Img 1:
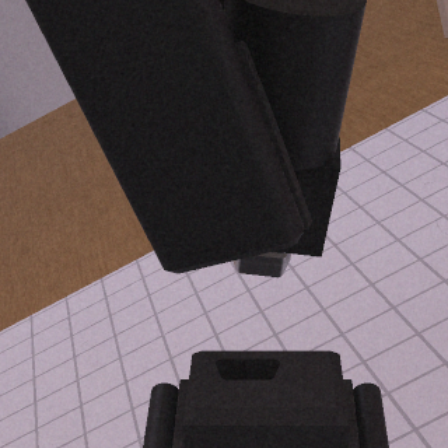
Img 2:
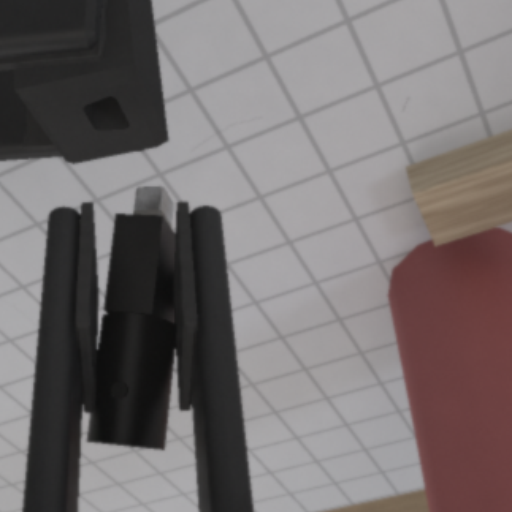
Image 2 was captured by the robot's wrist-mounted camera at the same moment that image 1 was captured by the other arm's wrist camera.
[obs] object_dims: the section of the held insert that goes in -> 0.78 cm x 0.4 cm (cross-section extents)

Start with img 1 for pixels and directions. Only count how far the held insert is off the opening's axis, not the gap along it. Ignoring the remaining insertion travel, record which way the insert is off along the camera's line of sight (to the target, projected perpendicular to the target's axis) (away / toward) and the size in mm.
Away, 5.3 mm
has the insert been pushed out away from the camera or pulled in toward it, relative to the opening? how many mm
pushed out away from the camera, 5.3 mm
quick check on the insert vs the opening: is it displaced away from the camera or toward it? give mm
away from the camera, 5.3 mm
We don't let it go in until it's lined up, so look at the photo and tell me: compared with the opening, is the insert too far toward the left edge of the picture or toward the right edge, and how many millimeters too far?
Toward the right edge, 1.7 mm
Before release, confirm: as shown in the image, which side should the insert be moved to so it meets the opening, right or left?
Left
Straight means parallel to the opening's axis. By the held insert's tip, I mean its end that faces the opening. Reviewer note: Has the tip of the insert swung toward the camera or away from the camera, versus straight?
The tip has swung 14° away from the camera.
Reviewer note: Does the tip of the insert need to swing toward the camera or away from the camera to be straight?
The tip needs to swing 14° toward the camera.
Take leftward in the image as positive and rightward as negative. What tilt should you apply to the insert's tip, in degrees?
-6°
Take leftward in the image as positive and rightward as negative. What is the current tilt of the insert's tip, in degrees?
6°
